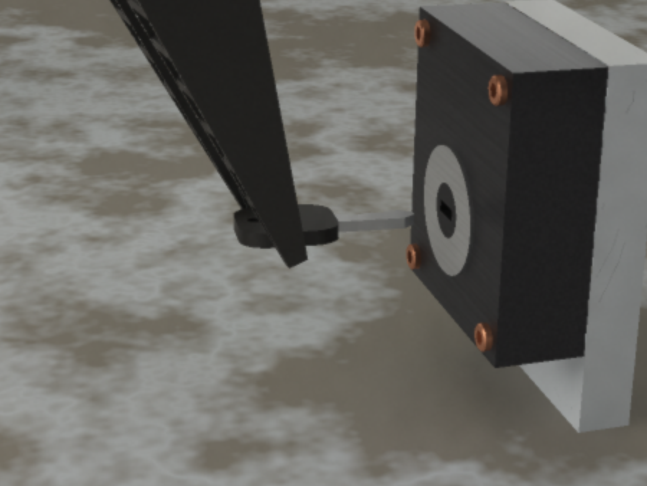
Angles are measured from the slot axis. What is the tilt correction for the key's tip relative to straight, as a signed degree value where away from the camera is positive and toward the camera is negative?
+6°
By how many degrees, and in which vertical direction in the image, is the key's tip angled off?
2° down
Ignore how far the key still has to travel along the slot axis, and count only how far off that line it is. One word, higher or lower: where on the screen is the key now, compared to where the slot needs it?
lower
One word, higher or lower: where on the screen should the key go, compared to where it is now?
higher
